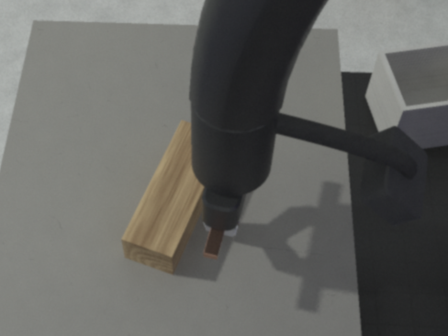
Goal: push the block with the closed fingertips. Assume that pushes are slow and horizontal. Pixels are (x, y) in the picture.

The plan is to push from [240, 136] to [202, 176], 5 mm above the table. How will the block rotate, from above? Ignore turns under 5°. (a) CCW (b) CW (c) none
c
